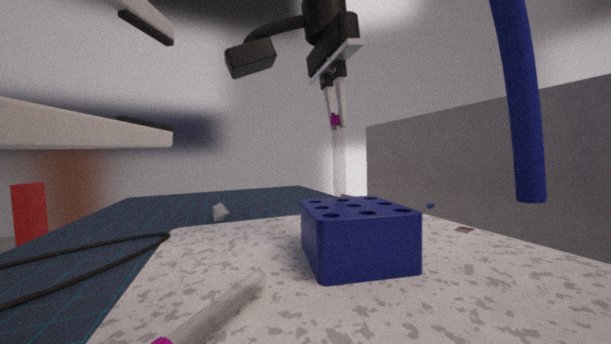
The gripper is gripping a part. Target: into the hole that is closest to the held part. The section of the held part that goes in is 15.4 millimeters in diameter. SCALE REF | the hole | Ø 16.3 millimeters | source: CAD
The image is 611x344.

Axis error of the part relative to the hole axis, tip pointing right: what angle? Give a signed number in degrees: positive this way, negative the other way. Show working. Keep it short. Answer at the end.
Tip at (340, 197)
50 mm back along its center line: (339, 156)
If it were straight, that would be at (339, 156)
The difference has a component of 0.1 px left
At about 0.82 px/mm, that's 0.1 / 0.82 = 0.1 mm
Its rear end leans asin(0.1 / 50) = 0° that way
So: 0
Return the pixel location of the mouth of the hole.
(343, 200)
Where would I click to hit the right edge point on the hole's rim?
(350, 200)
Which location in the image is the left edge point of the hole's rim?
(336, 200)
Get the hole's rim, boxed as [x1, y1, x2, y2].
[336, 198, 350, 201]
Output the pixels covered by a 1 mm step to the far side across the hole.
0.1
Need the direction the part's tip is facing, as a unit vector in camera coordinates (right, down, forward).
[0.03, 1.00, 0.07]
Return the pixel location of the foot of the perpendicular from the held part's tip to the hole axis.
(343, 198)
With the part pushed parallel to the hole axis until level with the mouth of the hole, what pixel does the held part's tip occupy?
(340, 198)
